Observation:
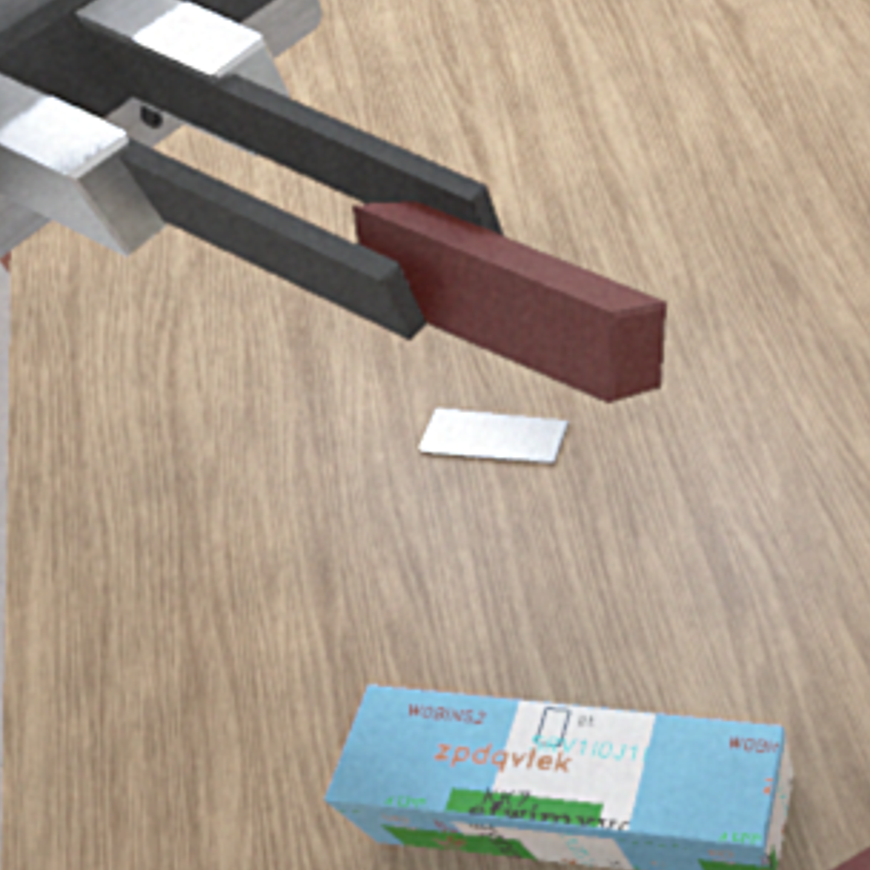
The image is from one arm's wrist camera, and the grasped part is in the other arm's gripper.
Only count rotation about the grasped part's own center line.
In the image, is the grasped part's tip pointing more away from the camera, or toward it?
toward
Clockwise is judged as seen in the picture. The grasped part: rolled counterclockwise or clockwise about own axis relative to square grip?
clockwise
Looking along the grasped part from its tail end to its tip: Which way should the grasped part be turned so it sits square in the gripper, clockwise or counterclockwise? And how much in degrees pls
clockwise, 28°
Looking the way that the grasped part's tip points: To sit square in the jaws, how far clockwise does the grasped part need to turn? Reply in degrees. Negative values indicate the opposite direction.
28
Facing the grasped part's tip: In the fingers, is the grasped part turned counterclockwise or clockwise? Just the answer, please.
clockwise
